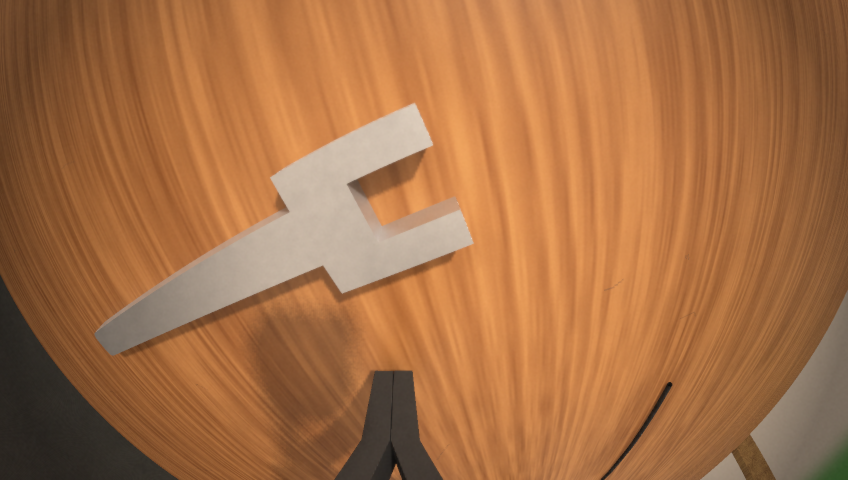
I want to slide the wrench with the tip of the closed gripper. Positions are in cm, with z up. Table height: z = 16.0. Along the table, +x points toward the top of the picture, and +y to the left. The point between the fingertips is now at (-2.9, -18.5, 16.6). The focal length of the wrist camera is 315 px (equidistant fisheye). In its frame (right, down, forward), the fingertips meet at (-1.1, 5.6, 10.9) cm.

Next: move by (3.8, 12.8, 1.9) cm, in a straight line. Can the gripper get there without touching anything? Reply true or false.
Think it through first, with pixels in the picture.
Path of the gripper's tip: (395, 387) to (85, 318)
Height above the table: 0.6 cm to 2.5 cm
Nothing is in the way.
Answer: true

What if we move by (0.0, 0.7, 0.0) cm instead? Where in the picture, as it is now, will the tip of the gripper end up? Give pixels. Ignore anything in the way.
(376, 387)
